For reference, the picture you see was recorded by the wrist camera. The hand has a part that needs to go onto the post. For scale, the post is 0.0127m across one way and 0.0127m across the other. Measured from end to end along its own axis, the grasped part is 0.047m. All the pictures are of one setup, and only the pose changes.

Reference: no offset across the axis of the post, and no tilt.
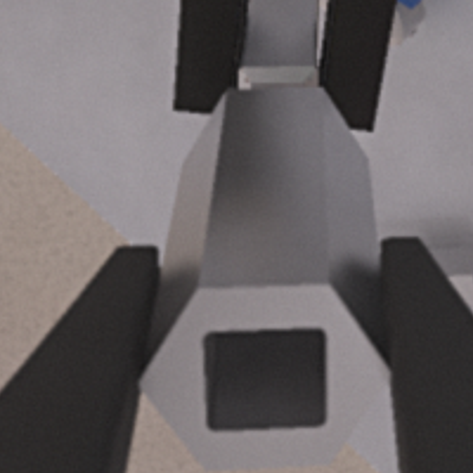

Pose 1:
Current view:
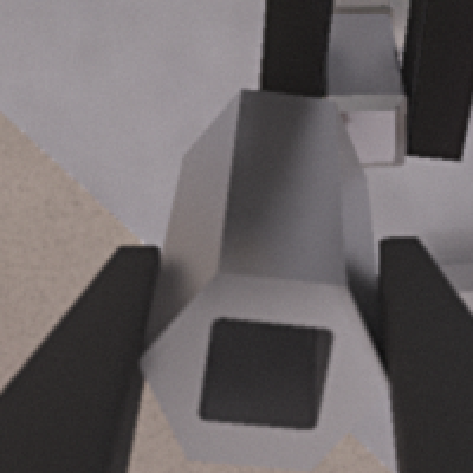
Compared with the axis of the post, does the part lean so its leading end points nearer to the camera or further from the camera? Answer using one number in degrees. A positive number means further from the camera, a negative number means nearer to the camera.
2.1

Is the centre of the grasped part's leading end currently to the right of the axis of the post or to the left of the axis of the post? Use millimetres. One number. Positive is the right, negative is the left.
-13.7

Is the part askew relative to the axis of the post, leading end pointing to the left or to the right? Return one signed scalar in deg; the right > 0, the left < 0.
0.0
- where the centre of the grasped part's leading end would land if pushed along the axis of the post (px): (277, 139)
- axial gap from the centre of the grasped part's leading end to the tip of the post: 8.2 mm

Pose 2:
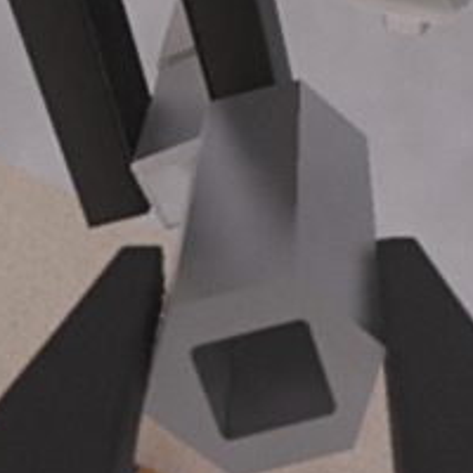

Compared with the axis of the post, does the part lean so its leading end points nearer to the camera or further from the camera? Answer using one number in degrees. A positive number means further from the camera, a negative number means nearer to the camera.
-0.3

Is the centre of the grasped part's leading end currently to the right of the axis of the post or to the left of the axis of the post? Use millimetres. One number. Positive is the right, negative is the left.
13.0

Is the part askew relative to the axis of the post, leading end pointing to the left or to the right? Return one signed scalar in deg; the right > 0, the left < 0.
0.4
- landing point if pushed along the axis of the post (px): (278, 152)
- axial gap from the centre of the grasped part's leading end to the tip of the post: 2.1 mm

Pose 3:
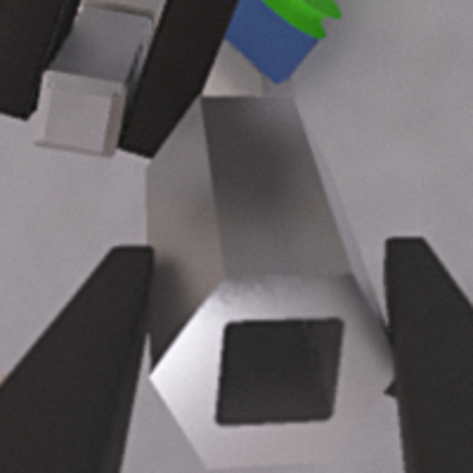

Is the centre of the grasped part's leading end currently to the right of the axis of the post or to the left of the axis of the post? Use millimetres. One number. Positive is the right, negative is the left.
25.1

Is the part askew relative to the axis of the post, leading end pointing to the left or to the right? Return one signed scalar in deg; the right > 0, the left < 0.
-7.5
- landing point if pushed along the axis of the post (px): (242, 140)
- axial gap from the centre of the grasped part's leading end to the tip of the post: 10.6 mm

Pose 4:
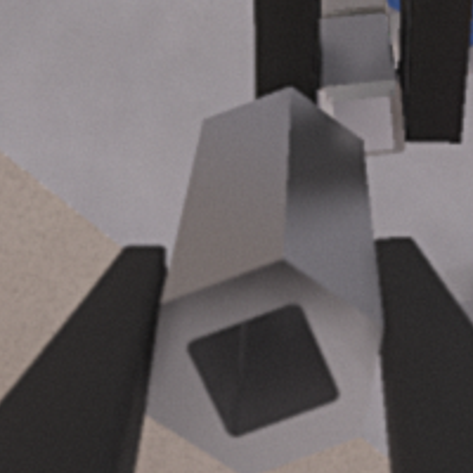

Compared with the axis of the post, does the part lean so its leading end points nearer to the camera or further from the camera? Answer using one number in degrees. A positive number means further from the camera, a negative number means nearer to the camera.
0.0

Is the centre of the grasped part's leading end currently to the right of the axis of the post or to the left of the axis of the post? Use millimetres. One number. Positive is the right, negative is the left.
-13.2

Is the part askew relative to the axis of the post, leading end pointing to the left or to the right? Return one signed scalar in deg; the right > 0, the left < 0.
0.0
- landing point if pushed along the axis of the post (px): (279, 139)
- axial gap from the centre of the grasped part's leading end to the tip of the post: 10.9 mm

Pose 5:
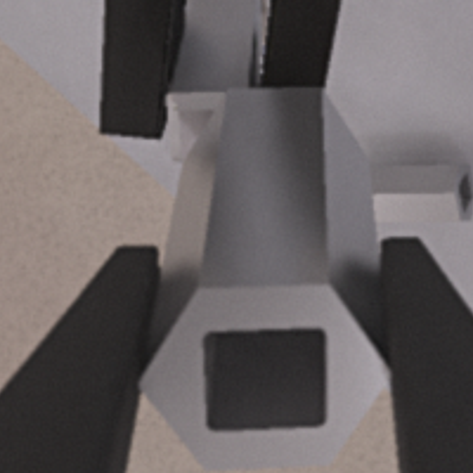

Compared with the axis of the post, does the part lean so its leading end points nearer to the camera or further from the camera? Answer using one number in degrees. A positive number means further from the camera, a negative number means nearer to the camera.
7.4

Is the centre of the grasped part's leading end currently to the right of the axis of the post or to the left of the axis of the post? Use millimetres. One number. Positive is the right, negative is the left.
10.2
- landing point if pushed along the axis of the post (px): (277, 133)
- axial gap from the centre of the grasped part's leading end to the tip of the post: 6.7 mm

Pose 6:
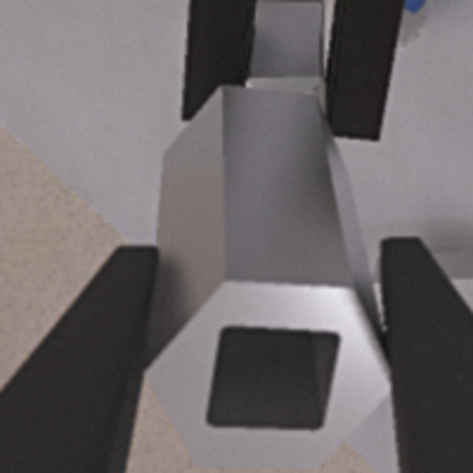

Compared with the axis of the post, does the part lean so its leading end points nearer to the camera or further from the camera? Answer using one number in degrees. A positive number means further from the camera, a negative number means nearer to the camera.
0.5

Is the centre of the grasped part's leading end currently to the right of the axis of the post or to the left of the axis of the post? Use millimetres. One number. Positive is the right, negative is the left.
-4.1

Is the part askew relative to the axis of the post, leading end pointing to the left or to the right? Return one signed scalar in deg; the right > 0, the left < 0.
-4.4
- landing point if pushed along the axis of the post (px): (261, 105)
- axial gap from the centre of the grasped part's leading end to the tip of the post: 17.9 mm

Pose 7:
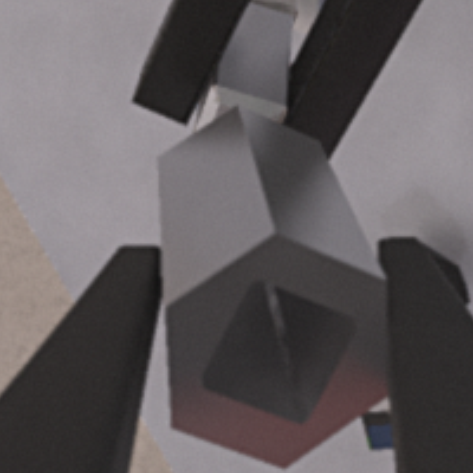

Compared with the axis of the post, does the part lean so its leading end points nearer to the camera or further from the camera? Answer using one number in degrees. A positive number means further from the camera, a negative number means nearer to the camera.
14.7

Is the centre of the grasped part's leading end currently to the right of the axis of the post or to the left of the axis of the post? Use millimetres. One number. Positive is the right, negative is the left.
1.8

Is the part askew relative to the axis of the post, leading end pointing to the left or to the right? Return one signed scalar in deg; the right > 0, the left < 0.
-7.4
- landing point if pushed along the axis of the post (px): (248, 137)
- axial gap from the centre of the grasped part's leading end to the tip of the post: 15.2 mm
